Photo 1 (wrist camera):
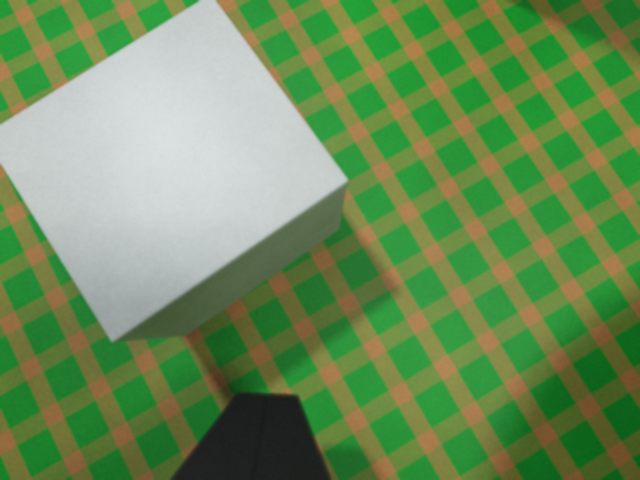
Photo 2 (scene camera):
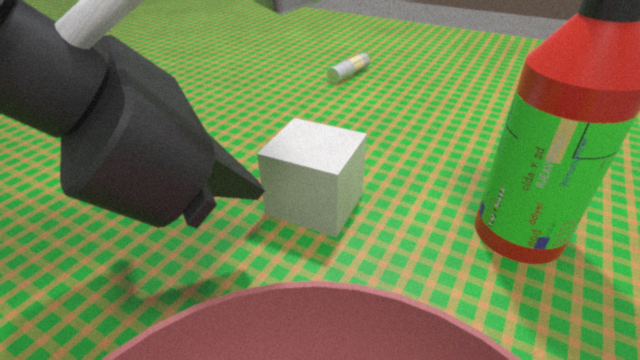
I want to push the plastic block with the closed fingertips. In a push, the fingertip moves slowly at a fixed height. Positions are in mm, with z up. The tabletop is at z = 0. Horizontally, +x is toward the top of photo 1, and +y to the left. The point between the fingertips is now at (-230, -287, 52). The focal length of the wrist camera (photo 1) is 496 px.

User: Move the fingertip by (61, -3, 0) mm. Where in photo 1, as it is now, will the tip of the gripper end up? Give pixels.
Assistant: (284, 134)

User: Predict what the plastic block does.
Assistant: It slides, and turns counterclockwise by about 30° (seen from above).

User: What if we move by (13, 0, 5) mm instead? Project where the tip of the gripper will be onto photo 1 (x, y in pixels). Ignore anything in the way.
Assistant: (267, 339)

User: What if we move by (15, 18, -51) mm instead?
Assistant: (229, 328)

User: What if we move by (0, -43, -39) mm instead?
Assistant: (427, 381)

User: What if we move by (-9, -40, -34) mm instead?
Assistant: (422, 415)
